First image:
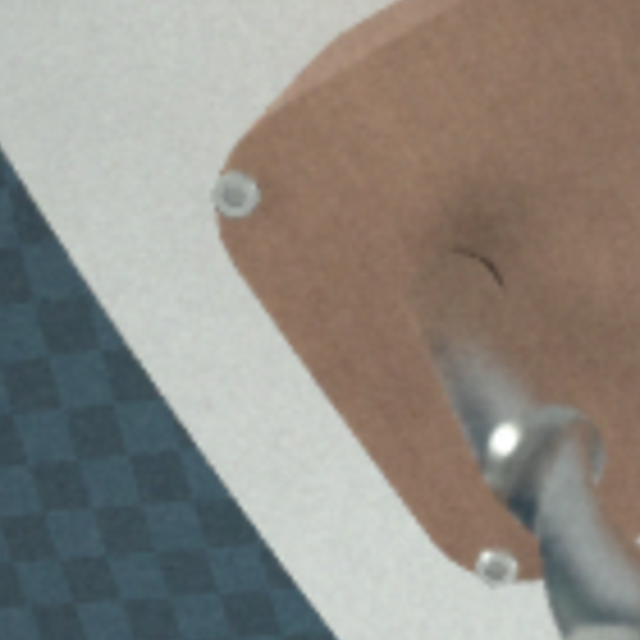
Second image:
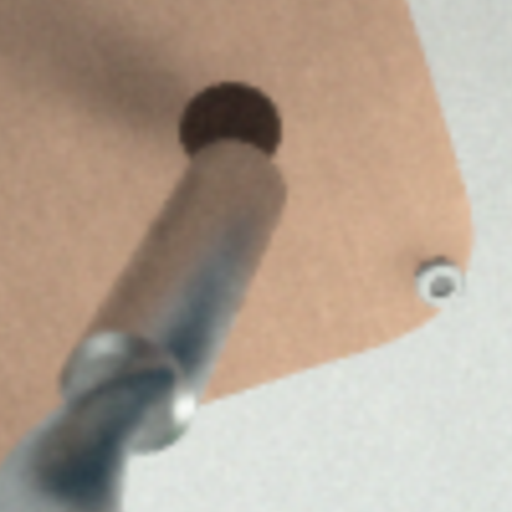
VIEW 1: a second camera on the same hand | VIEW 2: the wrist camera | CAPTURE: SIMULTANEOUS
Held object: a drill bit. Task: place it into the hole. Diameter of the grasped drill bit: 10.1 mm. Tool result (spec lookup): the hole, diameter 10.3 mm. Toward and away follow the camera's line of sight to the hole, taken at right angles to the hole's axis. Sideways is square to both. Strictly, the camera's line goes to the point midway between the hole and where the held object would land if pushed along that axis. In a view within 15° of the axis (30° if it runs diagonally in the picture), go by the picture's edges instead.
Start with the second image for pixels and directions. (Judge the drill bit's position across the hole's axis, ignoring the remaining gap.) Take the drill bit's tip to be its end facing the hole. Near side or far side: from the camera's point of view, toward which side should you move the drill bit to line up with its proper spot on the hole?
Near side
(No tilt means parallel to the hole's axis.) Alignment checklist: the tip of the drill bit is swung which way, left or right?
right
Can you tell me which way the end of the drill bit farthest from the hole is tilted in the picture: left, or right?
Left
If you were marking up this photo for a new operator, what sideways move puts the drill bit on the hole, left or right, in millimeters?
Right, 1.0 mm
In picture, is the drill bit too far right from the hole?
No
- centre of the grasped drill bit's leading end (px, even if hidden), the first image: [449, 295]
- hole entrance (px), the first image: [459, 293]
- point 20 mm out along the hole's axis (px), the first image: [441, 371]
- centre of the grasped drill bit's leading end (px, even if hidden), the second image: [236, 186]
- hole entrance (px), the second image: [230, 130]
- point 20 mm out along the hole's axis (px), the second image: [253, 211]
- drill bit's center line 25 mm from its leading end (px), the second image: [176, 300]
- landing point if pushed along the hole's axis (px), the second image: [228, 158]
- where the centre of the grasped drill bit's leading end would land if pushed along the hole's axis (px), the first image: [456, 269]
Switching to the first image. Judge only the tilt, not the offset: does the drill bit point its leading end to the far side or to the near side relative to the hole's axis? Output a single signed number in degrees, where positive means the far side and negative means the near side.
7.0
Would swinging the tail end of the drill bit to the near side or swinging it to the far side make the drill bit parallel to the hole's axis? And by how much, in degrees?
7.0° to the far side
